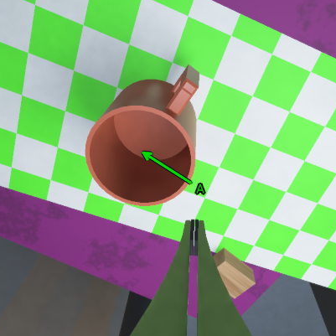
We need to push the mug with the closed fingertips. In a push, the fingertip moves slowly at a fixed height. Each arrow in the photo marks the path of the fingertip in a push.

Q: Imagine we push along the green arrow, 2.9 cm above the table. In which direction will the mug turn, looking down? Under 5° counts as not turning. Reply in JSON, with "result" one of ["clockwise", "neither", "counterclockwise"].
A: {"result": "clockwise"}
